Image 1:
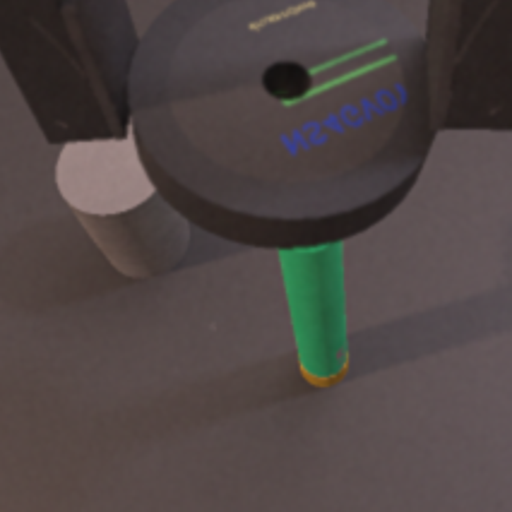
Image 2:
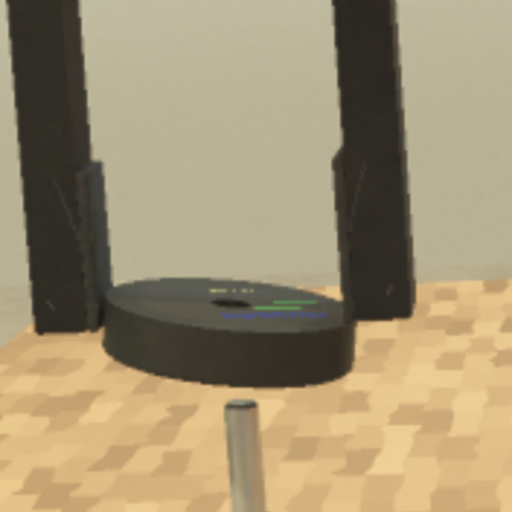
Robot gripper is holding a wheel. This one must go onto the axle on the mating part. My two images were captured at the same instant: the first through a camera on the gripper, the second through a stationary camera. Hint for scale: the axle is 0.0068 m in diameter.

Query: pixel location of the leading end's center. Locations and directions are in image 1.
(281, 119)

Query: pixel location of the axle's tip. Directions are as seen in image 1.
(299, 156)

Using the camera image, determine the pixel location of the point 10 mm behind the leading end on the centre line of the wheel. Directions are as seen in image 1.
(286, 83)

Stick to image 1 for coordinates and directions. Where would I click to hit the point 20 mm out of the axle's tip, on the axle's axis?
(291, 85)

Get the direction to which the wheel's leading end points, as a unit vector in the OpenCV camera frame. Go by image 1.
[-0.15, 0.27, 0.95]

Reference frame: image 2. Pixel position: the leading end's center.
(226, 358)

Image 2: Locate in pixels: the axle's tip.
(241, 401)

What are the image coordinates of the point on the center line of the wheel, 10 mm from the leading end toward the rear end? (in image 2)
(230, 308)

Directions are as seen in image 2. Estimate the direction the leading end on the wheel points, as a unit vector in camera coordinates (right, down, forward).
[-0.05, 0.99, 0.15]

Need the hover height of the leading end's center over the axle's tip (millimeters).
8 mm

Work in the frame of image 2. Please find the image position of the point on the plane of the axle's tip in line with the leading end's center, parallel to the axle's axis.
(229, 400)

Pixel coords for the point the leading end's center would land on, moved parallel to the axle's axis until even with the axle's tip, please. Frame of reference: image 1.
(285, 147)

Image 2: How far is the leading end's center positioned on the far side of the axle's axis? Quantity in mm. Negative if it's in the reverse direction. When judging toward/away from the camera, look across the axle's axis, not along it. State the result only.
2

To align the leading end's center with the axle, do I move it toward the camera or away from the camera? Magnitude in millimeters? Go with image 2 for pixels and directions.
Toward, 2 mm

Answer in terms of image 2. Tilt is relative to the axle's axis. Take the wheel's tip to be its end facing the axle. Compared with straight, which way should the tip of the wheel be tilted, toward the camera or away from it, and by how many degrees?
Toward the camera, 2.0°

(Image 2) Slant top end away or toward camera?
away

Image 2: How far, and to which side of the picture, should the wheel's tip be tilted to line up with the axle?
8.4° to the right

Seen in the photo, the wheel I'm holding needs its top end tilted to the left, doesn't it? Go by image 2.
Yes
